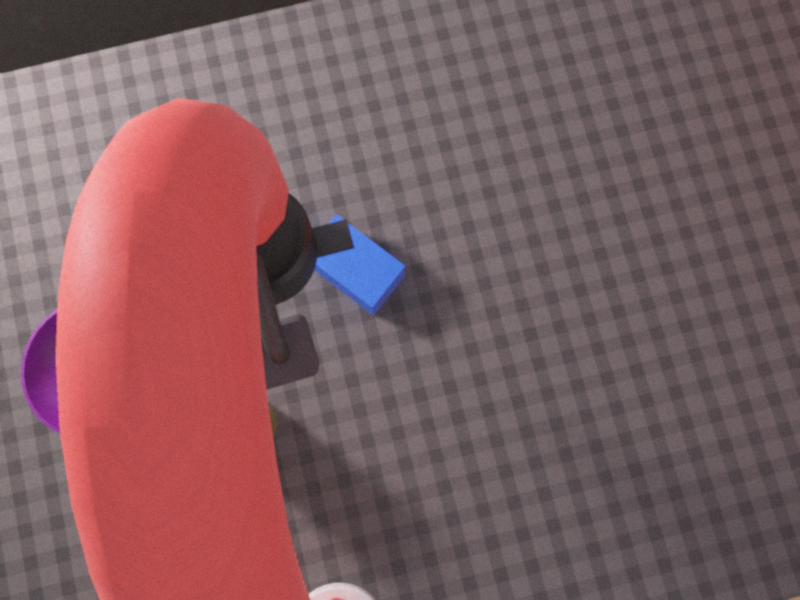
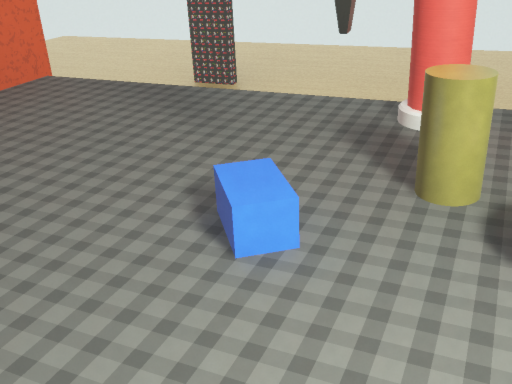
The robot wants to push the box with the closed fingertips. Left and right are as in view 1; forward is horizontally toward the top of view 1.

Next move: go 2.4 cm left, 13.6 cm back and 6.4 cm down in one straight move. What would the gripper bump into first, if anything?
The cylinder
